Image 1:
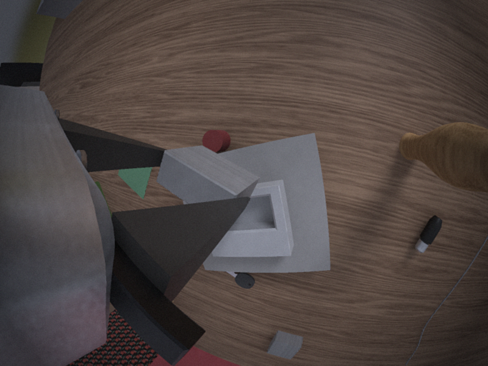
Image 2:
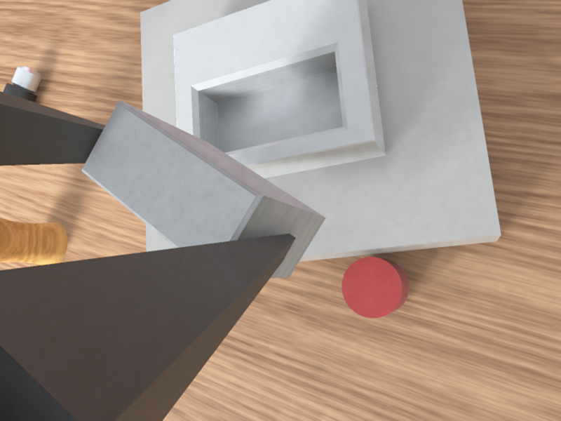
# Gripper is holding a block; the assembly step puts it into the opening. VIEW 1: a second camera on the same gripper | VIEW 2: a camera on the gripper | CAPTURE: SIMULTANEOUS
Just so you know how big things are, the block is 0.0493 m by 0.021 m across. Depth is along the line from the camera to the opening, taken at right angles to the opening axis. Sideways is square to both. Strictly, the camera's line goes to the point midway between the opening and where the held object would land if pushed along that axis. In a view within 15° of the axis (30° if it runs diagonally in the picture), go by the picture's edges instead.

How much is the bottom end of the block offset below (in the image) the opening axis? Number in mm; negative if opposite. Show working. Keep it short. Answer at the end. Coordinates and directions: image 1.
Leading end at (224, 173), opening at (238, 216)
Gap along the axis ≈ 11.4 mm
Pushed straight in, it lands at (230, 170)
Its miss has a component of 45.2 px up in the image
Scale that way ≈ 1.2 px/mm
Offset = 45.2 / 1.2 = 37.7 mm
So: -37.7

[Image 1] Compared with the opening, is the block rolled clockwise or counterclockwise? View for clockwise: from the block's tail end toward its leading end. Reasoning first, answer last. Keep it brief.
Across its leading end, its midline runs from (199, 158) to (252, 189)
Matched to the opening, that would run from (198, 178) to (255, 167)
So it's rolled about 39° clockwise
So: clockwise
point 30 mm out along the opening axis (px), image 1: (223, 232)
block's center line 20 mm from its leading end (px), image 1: (211, 178)
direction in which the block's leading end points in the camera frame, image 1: [0.33, -0.24, 0.91]
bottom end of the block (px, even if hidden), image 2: (248, 206)
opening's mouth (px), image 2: (262, 105)
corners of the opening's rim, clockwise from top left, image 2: (195, 88), (333, 48), (341, 125), (198, 156)
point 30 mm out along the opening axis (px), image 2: (218, 70)
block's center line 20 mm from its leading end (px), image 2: (214, 196)
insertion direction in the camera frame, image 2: [0.40, 0.13, 0.91]
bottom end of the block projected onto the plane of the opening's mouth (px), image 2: (263, 211)

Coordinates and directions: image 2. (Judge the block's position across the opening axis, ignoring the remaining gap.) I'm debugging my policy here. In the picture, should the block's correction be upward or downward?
Upward

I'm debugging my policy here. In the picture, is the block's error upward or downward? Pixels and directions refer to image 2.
Downward
